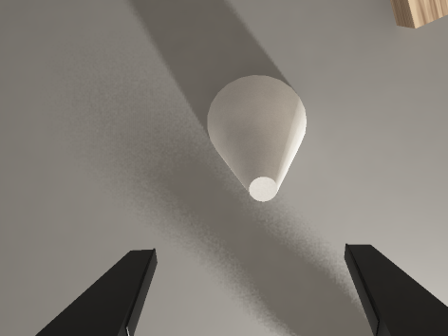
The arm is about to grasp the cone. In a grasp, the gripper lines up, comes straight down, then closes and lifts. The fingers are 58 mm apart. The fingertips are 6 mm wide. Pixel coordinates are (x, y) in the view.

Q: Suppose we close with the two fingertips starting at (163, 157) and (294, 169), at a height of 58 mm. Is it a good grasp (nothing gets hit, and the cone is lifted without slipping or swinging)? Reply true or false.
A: true
